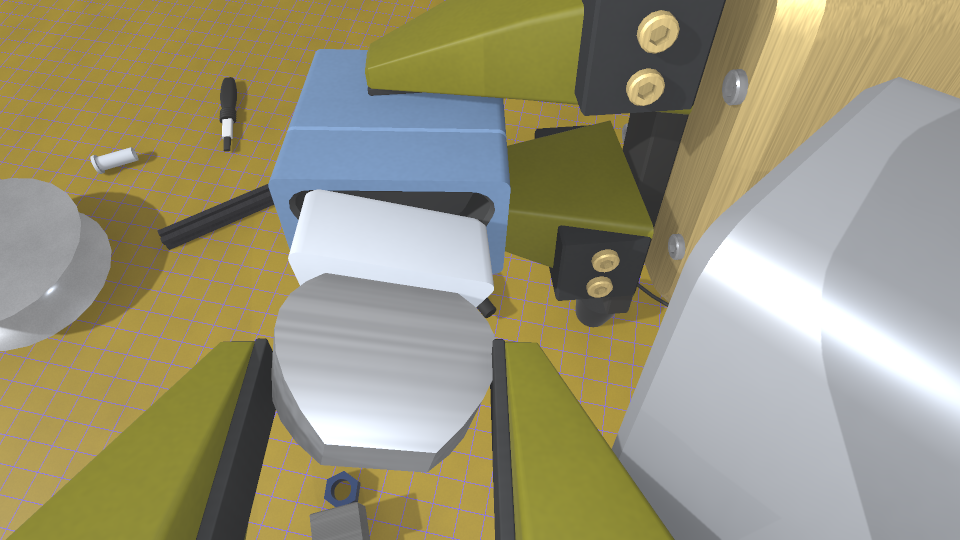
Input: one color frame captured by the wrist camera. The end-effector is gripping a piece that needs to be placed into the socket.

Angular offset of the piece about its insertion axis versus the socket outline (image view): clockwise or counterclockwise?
clockwise
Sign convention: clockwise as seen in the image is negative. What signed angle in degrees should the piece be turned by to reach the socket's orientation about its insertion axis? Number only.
15
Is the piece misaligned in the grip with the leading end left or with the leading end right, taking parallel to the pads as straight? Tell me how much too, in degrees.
3° left
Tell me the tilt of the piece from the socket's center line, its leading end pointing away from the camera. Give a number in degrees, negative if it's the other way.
7
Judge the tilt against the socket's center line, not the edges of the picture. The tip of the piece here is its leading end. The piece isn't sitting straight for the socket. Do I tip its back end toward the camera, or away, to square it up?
Away
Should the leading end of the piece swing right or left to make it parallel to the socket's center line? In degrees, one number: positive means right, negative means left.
2
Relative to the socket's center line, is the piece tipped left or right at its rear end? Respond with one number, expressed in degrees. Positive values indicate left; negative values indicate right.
-2
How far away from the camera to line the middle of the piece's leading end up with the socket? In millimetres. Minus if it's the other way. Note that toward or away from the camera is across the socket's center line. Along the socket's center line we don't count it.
2.3
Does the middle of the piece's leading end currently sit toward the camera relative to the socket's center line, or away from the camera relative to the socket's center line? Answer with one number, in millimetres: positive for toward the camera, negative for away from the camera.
2.3
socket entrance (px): [395, 230]
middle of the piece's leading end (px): [393, 233]
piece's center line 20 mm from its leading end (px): [386, 336]
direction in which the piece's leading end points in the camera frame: [-0.07, -0.68, 0.73]
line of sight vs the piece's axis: 39°
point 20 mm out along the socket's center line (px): [382, 338]
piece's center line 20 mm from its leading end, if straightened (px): [379, 347]
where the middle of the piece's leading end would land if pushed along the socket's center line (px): [395, 220]
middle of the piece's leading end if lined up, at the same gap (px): [393, 244]
